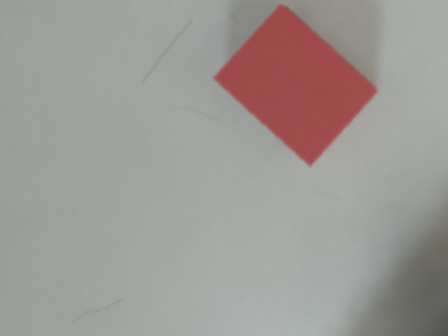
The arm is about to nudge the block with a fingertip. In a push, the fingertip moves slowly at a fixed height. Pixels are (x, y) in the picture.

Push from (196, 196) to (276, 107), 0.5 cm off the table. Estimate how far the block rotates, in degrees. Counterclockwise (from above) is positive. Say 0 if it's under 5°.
0
